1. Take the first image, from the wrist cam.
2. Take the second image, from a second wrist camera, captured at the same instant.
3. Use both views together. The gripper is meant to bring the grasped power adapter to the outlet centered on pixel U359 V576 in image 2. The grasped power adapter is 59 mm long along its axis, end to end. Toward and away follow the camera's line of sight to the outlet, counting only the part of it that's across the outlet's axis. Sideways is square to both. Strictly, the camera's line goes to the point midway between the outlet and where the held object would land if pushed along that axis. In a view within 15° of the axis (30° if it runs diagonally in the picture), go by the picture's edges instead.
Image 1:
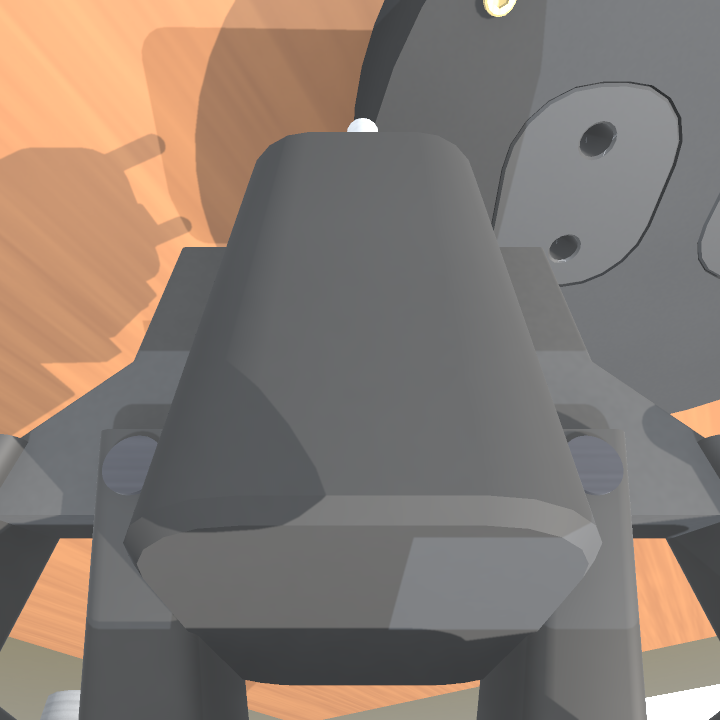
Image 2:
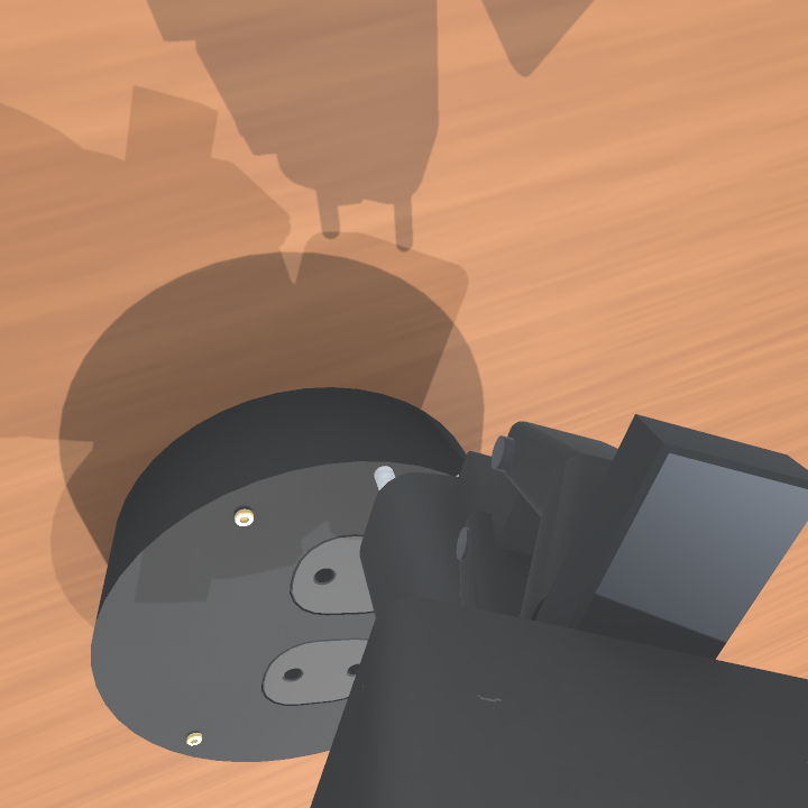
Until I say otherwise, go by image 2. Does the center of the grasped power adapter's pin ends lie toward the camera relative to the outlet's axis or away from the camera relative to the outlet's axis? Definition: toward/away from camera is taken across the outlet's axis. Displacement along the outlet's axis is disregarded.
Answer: Toward
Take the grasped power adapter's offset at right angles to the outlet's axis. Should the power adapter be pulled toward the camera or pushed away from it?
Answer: pushed
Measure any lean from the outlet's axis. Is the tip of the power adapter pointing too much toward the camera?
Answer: No
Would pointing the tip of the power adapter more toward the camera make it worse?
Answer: No
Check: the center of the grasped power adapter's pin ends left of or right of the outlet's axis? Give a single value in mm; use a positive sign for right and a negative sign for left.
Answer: 22.8
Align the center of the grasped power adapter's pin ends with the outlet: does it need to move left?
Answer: Yes
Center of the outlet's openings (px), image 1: (579, 199)
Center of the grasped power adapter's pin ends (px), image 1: (362, 196)
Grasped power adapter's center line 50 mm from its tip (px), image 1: (362, 503)
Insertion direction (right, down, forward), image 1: [-0.06, -0.66, 0.75]
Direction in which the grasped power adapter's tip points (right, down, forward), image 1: [0.00, -0.71, 0.71]
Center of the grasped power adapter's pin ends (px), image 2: (422, 477)
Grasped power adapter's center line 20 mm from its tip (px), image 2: (449, 533)
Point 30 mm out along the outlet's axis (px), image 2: (389, 681)
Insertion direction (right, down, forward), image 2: [-0.29, -0.49, 0.82]
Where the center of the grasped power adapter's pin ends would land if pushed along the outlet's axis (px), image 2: (415, 463)
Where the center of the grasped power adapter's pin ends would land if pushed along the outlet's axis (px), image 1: (360, 182)
